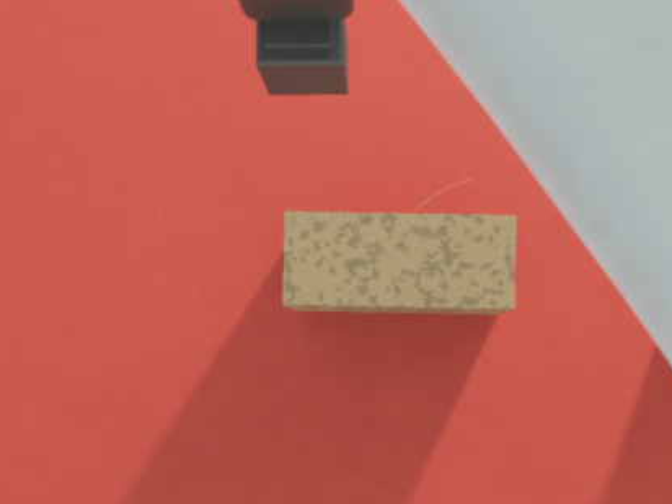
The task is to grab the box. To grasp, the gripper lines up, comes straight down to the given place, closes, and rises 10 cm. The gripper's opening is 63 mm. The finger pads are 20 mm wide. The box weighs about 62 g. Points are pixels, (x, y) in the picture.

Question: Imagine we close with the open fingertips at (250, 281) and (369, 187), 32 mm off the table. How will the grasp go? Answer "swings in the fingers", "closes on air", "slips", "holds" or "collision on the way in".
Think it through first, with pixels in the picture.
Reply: Way in: clear.
The fingers overlap it by 47 mm from their tips.
They meet a corner or a slope.
That's too steep for friction to hold.
Answer: slips
